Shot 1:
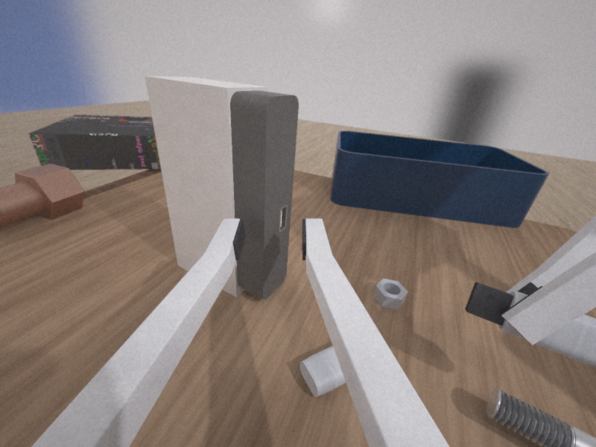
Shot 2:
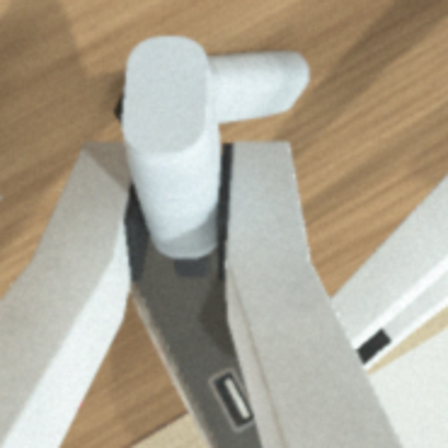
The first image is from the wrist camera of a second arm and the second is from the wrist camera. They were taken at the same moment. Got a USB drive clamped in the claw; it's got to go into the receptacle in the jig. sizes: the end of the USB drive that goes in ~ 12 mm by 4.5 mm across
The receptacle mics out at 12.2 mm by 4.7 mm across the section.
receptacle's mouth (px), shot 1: (283, 218)
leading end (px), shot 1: (470, 296)
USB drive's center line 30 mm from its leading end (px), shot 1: (567, 332)
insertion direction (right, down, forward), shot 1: [-0.86, -0.31, 0.41]
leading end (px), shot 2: (194, 238)
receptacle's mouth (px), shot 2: (233, 399)
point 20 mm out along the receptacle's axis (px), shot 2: (230, 378)
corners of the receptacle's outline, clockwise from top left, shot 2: (212, 381), (230, 371), (255, 418), (237, 428)
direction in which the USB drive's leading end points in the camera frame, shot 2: [0.00, 0.45, 0.89]
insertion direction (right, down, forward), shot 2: [0.00, 0.45, 0.89]
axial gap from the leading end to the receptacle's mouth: 87.5 mm
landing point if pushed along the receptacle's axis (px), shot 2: (222, 381)
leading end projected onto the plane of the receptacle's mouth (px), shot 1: (283, 226)
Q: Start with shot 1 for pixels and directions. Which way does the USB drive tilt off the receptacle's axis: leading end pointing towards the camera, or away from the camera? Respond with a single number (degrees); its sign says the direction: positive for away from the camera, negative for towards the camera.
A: 0
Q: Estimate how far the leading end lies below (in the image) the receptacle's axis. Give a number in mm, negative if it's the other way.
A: 3.8
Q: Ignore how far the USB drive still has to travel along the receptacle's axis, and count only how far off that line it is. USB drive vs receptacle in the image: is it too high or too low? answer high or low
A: low
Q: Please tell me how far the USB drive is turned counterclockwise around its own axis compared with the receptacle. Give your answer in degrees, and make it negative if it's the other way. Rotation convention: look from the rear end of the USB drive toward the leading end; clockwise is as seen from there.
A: -29
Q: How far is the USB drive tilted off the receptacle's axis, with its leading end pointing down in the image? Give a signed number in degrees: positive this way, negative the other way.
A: 0
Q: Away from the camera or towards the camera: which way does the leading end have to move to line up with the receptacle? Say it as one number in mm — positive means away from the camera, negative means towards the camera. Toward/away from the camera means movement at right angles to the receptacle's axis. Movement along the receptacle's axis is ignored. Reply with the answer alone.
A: -2.9
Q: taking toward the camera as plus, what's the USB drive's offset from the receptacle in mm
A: -2.9 mm
